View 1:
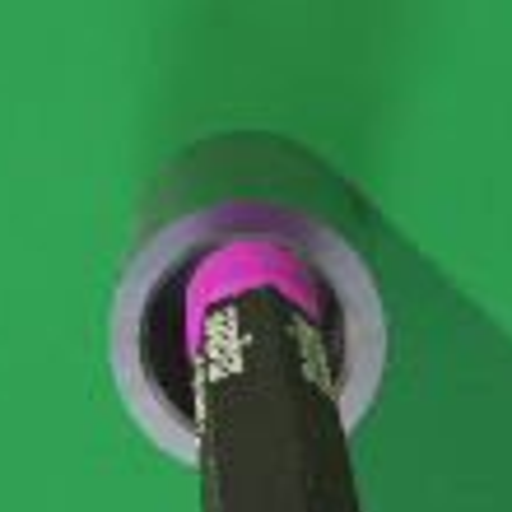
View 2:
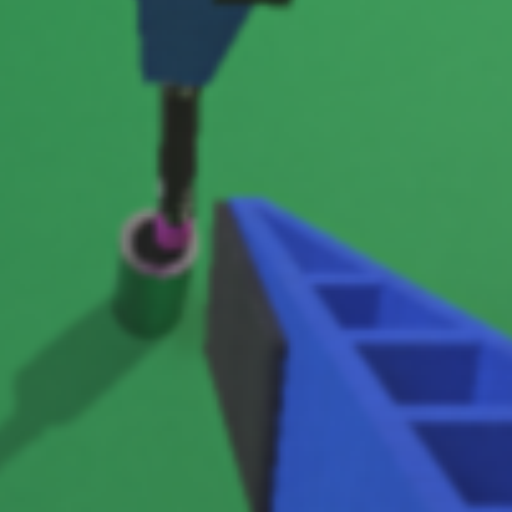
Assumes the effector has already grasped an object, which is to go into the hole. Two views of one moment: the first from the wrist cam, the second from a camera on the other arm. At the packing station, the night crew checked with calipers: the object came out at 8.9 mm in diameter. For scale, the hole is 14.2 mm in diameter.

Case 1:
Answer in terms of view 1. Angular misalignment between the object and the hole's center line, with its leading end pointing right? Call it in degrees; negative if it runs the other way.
-2
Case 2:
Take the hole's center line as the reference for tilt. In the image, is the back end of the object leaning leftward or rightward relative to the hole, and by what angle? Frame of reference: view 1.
Rightward, 2°
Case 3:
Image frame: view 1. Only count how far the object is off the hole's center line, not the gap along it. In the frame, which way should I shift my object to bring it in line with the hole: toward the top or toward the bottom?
bottom
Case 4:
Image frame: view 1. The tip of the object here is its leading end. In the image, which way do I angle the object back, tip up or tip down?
Tip down
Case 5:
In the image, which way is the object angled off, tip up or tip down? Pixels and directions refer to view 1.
Tip up
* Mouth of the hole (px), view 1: (247, 342)
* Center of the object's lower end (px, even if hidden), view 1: (249, 301)
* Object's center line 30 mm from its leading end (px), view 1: (270, 452)
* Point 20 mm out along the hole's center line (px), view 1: (247, 412)
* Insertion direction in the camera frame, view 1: [0.00, -0.41, 0.91]
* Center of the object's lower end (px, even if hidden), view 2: (174, 236)
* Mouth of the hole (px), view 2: (159, 241)
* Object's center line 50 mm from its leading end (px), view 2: (179, 119)
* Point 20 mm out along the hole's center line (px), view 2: (167, 197)
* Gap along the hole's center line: 3 mm
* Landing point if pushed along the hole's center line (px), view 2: (173, 243)
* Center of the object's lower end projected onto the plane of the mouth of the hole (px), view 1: (249, 291)
